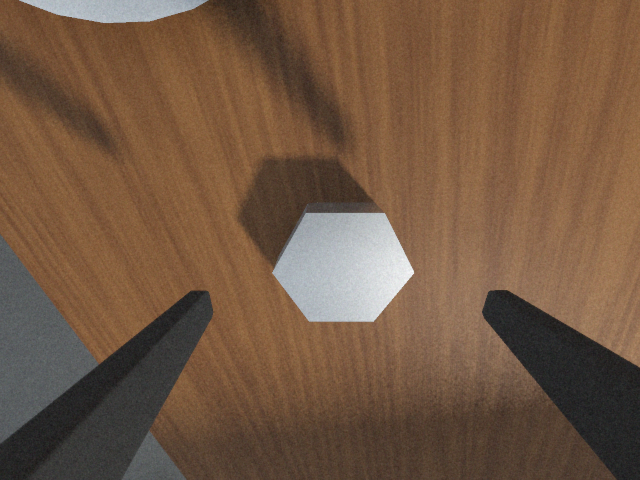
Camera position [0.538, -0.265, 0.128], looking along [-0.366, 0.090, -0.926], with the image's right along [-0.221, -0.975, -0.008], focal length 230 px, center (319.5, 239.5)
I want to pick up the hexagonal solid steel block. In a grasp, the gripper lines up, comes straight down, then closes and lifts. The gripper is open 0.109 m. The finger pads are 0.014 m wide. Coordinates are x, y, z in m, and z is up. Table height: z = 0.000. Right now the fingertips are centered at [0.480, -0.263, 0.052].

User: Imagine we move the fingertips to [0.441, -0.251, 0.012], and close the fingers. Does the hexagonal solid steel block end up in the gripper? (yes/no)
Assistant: no

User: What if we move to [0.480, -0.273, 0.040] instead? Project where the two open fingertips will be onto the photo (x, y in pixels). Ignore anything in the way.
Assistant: [244, 280] and [490, 280]

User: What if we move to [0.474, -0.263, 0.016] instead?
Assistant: [244, 269] and [441, 268]
